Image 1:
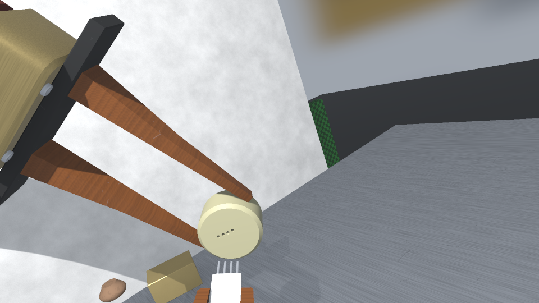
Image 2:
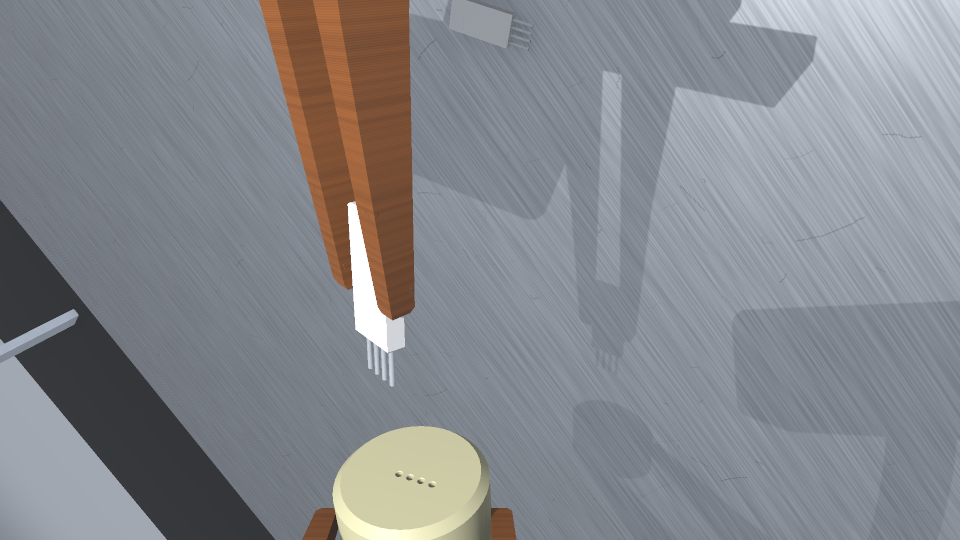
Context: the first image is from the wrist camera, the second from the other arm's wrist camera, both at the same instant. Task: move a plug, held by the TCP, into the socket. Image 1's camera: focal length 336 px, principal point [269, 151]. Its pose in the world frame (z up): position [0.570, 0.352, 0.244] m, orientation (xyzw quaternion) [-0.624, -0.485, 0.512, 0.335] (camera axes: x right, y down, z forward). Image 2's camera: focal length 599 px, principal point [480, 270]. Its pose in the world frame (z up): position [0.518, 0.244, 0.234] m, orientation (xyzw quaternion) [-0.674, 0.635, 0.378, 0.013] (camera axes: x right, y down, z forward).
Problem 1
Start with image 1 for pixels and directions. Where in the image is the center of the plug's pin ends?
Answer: [228, 262]
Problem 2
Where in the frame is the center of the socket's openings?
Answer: [225, 233]
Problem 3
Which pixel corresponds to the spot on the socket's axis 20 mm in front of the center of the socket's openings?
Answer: [221, 260]
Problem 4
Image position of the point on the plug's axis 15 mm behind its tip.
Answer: [226, 291]
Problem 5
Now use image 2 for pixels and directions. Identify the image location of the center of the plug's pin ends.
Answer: [381, 376]
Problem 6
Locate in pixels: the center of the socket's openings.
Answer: [415, 479]
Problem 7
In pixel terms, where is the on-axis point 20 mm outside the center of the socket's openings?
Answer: [405, 397]
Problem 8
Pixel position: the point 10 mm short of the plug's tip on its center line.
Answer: [379, 327]
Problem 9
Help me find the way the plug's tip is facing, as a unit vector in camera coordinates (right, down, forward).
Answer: [-0.02, 0.93, 0.36]
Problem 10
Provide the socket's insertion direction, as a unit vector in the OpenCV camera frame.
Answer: [0.04, 0.90, 0.43]
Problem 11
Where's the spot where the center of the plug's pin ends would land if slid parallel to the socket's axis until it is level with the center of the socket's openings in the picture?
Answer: [395, 475]
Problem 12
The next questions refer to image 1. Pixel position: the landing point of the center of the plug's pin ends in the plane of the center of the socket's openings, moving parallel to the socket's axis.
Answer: [232, 229]
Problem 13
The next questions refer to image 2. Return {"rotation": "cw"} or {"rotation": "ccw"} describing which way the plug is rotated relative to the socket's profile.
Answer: {"rotation": "cw"}
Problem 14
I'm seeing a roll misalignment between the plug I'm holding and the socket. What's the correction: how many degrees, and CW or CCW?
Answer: 26° CCW
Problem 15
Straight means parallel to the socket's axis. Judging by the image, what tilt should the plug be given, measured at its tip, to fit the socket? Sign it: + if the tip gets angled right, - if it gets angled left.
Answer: 4°
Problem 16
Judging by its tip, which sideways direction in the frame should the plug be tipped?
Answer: Right
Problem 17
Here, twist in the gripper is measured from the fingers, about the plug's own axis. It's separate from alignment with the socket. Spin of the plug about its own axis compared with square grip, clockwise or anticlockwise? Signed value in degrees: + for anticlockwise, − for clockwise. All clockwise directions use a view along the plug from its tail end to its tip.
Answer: 0
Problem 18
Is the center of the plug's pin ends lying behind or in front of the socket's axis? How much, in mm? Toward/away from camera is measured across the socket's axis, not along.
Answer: behind, 2 mm
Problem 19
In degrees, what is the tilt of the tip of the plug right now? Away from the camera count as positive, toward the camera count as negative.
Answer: -3°
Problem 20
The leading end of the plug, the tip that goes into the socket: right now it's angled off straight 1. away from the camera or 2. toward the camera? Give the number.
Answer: 2
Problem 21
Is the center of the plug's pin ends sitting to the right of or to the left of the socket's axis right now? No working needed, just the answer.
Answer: left
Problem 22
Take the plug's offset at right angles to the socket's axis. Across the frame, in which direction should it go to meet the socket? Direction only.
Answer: right
